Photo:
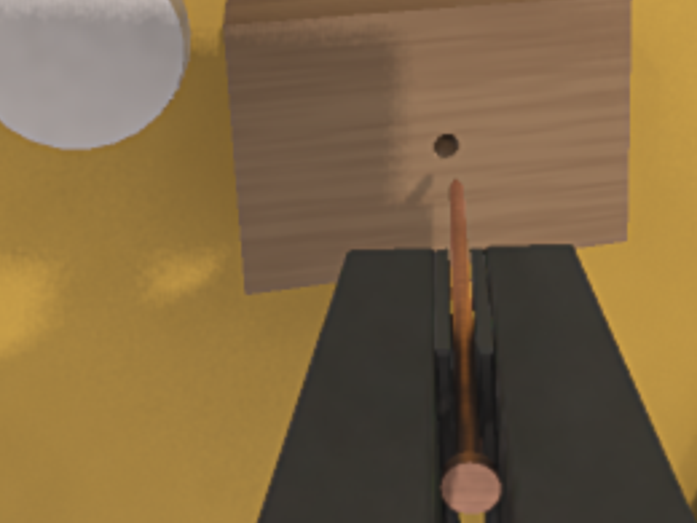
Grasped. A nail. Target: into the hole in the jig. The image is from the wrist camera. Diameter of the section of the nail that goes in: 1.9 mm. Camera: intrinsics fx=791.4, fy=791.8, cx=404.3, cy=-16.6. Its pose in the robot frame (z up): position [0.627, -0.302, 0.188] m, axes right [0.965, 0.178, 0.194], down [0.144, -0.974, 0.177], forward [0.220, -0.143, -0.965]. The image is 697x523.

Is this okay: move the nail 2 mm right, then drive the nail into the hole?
No. Tilt the nail's rear end 14° right, pivoting on its leading end. Then make that move, and slide it straight in.
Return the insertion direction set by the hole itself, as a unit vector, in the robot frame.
[0.00, 0.00, -1.00]
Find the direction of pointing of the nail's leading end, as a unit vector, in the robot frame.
[0.23, 0.04, -0.97]
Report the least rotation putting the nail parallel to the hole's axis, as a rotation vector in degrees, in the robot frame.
[-2, 13, 0]
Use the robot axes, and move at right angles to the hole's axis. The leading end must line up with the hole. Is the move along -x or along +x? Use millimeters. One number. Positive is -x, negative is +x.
-2
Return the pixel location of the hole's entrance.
[446, 146]
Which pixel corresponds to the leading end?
[456, 178]
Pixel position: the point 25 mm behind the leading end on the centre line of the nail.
[460, 282]
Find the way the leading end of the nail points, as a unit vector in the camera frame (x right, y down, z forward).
[0.04, -0.18, 0.98]
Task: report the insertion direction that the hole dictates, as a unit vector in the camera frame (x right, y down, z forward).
[-0.19, -0.18, 0.96]
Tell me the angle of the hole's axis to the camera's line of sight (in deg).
26
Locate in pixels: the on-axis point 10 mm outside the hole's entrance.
[465, 174]
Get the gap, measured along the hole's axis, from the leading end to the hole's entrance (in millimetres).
11
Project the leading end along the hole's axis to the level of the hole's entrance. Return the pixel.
[436, 147]
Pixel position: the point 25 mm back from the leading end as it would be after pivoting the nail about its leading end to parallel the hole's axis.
[518, 280]
